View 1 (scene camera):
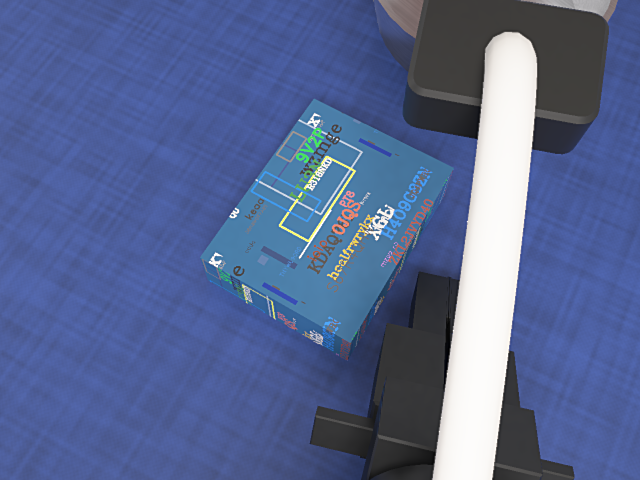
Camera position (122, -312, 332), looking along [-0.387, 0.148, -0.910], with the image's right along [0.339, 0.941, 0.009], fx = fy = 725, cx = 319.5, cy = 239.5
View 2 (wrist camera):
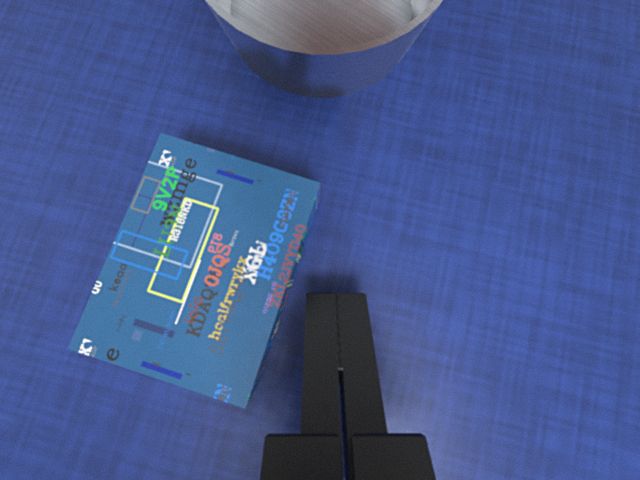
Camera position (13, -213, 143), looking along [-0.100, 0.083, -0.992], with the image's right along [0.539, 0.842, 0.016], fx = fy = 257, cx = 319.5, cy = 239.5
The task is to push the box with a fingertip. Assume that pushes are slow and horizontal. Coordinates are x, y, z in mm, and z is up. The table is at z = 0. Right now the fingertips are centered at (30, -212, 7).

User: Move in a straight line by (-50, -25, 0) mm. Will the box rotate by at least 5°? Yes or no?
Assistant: Yes

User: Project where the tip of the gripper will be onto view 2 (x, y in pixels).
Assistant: (244, 244)

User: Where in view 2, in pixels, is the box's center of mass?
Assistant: (213, 262)

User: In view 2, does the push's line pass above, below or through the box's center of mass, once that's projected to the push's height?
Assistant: Above it

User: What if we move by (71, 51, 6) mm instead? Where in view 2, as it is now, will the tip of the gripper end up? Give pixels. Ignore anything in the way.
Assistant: (505, 371)

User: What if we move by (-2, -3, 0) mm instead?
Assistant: (328, 302)
